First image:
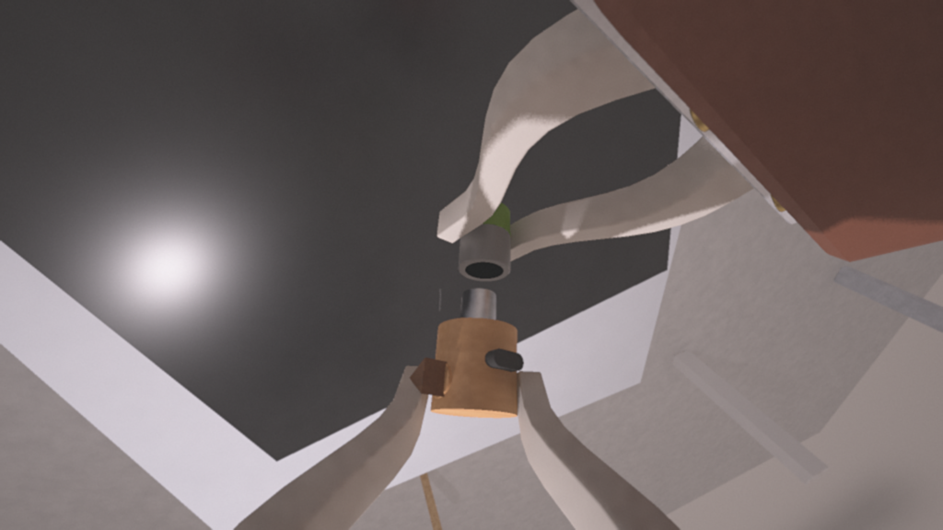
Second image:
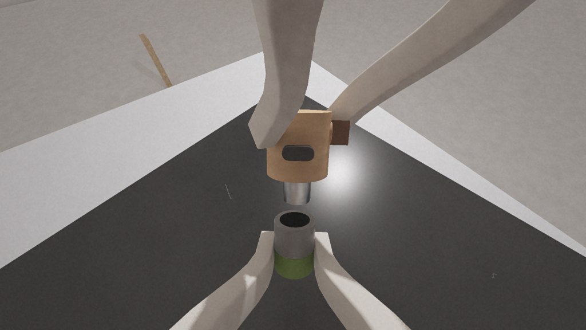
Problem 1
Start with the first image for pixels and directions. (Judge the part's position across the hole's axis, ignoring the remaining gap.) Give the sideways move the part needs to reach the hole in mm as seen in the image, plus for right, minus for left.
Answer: +1 mm

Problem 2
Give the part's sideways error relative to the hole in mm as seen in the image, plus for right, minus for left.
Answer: -1 mm

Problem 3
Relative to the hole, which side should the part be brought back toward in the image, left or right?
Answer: Right
